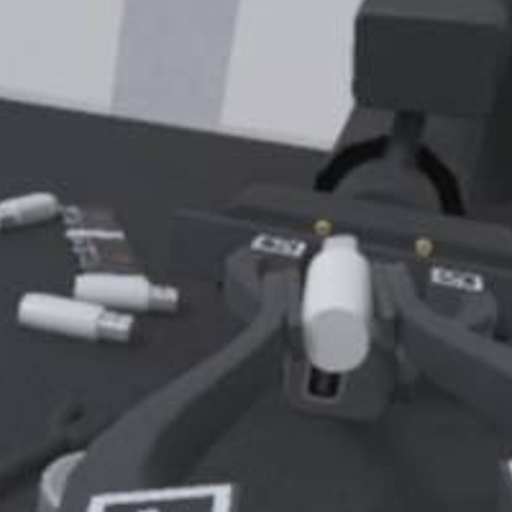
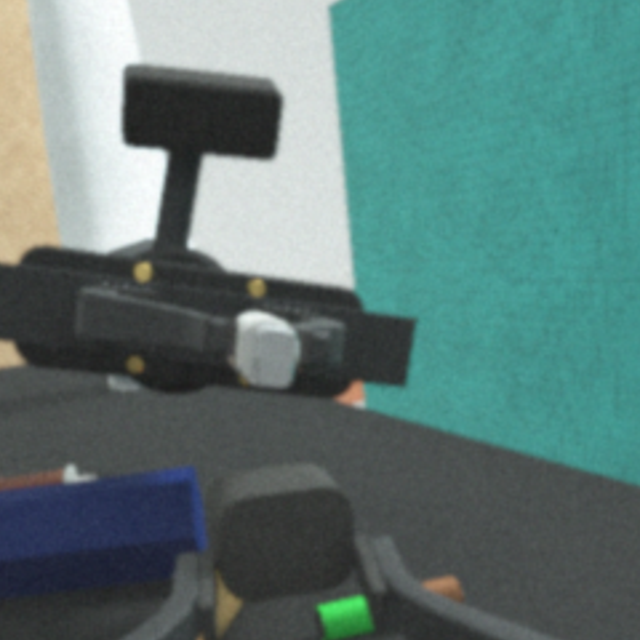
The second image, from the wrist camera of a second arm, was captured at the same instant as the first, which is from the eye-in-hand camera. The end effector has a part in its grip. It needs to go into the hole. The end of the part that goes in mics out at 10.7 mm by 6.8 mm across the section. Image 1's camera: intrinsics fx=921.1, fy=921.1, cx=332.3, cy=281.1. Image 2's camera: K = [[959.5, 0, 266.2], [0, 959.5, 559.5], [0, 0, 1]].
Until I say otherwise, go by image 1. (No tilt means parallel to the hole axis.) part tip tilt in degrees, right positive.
5
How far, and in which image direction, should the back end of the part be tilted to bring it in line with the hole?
5° to the right
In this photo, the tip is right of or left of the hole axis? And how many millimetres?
right, 7.1 mm
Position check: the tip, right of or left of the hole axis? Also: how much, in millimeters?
right, 7.1 mm
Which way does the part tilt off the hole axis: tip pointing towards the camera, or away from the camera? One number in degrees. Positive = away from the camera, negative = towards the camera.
-3
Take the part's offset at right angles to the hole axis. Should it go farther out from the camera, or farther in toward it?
Farther out from the camera, 27.1 mm.
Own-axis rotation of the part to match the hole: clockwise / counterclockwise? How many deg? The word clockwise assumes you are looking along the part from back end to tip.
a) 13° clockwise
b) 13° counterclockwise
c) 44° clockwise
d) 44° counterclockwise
a
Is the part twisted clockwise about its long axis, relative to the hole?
no
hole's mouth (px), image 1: (325, 375)
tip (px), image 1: (341, 261)
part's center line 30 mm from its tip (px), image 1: (337, 317)
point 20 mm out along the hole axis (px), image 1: (329, 413)
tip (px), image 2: (276, 358)
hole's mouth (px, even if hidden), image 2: (286, 511)
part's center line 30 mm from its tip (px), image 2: (256, 345)
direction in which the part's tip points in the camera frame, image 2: [0.13, 0.29, -0.95]
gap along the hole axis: 6.2 mm
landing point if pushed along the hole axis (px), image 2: (283, 364)
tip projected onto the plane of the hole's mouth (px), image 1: (339, 253)
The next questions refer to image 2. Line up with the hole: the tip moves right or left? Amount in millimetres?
right, 0.8 mm
